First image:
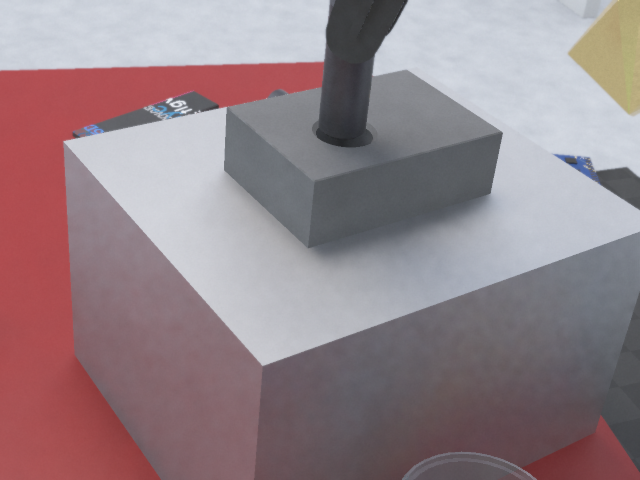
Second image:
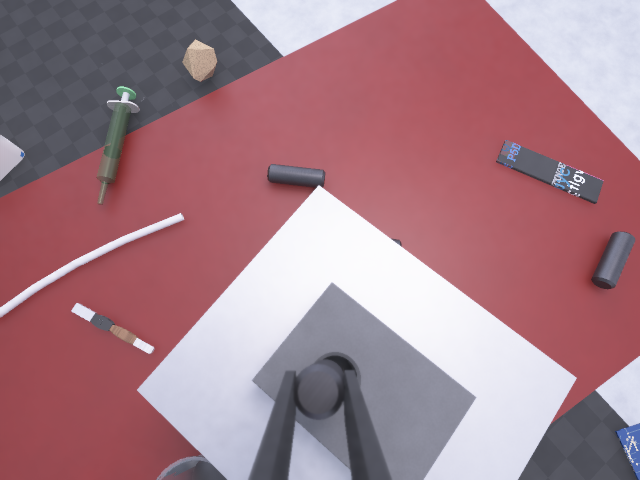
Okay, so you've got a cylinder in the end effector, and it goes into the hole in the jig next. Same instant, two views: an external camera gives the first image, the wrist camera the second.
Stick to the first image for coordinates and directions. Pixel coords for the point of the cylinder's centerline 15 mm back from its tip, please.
x=345, y=93
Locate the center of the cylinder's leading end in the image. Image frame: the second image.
x=325, y=379
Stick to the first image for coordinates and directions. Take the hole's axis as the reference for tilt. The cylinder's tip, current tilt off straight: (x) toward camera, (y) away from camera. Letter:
y
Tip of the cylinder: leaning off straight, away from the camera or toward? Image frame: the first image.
Away
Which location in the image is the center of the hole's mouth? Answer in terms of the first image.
x=344, y=131
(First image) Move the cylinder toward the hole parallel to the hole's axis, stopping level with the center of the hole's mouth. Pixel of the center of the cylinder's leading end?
x=340, y=136
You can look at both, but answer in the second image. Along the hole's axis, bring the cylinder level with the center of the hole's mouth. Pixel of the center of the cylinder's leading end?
x=325, y=378
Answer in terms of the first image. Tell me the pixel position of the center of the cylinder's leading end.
x=341, y=130
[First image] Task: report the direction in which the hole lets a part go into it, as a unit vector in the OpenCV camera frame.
[-0.09, 0.83, 0.55]
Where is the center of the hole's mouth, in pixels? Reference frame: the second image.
x=335, y=379
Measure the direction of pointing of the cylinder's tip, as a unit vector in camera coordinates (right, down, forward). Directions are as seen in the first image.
[-0.08, 0.79, 0.60]
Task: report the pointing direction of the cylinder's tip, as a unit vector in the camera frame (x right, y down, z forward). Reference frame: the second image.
[0.06, 0.27, 0.96]
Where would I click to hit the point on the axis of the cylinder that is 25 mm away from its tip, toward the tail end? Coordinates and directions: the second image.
x=322, y=384
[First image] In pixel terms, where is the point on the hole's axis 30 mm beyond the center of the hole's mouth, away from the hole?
x=353, y=52
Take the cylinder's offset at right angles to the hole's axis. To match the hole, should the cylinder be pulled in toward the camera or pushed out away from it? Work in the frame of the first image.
Pushed out
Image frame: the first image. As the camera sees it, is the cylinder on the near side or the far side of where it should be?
the near side
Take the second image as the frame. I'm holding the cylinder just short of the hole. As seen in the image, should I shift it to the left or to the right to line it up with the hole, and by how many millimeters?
To the right, 4.3 mm
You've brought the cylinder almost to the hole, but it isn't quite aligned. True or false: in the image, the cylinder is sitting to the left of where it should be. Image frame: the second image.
True
